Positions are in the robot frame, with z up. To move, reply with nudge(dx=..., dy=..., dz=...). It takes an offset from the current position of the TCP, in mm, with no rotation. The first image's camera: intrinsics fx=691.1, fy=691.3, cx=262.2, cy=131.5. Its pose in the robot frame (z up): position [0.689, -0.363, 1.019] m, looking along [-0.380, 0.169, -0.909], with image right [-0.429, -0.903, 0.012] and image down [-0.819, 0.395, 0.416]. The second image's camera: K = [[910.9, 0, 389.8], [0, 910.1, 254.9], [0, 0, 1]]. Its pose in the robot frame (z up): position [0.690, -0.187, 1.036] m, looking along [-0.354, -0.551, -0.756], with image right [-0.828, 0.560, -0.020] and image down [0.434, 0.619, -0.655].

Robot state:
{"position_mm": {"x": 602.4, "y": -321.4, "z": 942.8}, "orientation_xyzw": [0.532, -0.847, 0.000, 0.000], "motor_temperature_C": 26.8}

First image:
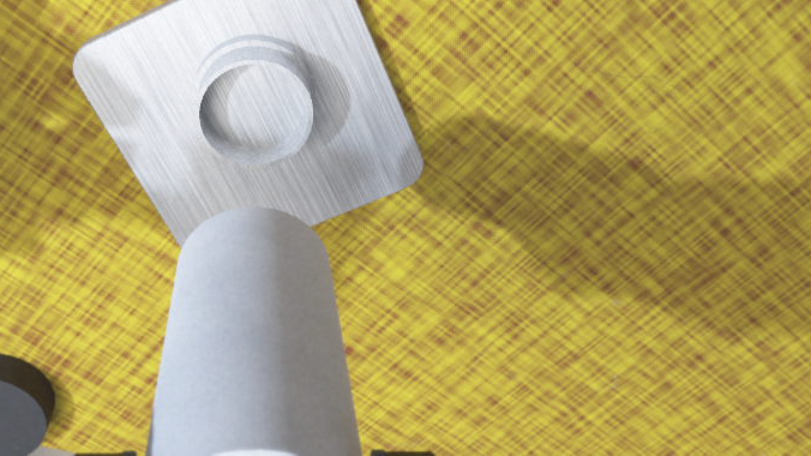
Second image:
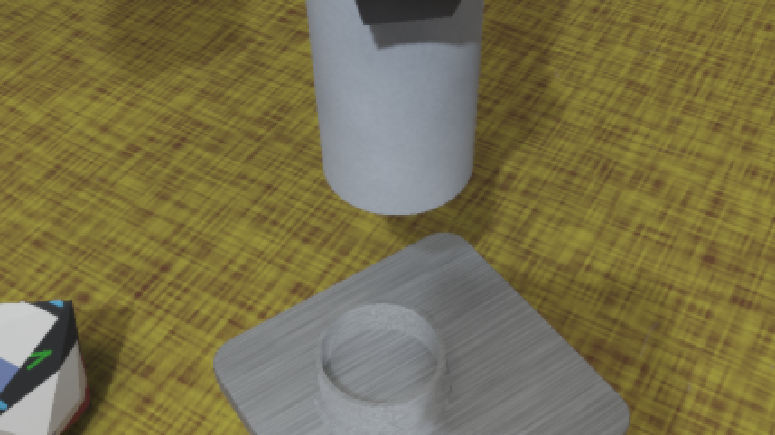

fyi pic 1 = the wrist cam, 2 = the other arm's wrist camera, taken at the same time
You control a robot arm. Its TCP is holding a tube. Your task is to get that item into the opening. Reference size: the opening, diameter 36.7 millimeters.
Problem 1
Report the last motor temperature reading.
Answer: 26.8 C
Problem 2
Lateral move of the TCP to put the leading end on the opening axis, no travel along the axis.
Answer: nudge(dx=5.8, dy=-2.8, dz=0.0)
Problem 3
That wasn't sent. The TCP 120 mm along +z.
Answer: nudge(dx=0.0, dy=0.0, dz=120.0)
